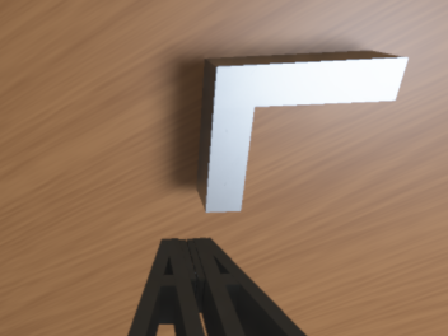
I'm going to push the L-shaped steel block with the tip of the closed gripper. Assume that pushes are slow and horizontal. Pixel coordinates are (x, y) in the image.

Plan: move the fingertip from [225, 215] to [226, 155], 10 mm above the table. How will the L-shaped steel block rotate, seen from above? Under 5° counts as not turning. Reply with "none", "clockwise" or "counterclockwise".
clockwise
